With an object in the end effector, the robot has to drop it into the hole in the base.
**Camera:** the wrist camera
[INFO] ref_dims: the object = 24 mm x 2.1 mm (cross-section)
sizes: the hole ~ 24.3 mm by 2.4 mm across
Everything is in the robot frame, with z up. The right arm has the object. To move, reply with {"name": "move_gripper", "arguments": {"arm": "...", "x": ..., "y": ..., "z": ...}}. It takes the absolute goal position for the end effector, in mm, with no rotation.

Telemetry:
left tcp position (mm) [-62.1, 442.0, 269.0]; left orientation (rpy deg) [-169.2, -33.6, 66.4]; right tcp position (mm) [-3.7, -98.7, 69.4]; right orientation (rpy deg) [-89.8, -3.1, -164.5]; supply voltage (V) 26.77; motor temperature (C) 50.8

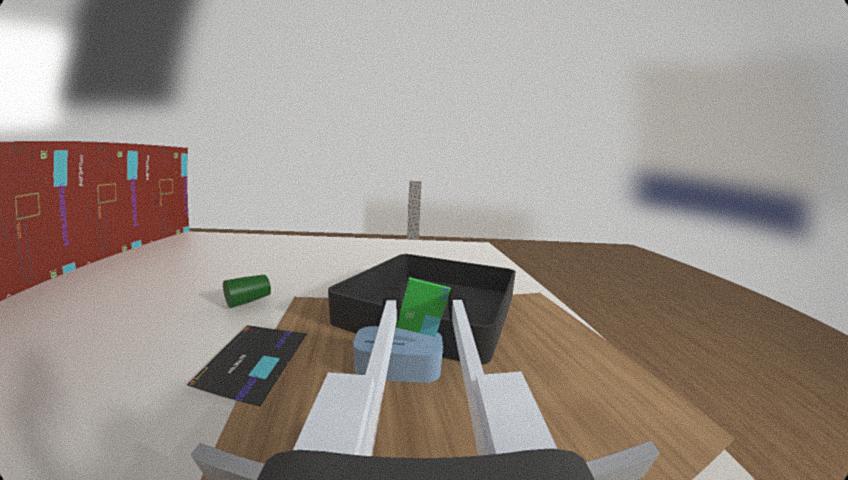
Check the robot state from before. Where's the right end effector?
[-3.7, -98.7, 69.4]
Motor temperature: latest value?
50.8 C
